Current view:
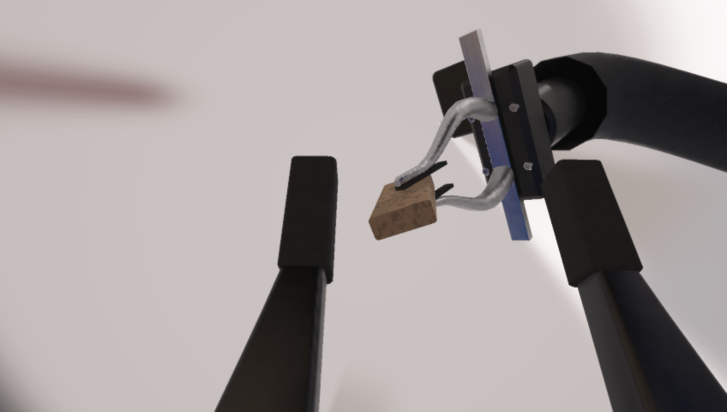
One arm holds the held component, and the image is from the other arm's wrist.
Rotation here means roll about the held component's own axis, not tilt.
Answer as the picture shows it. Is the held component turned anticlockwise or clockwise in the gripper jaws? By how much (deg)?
Anticlockwise, 3°
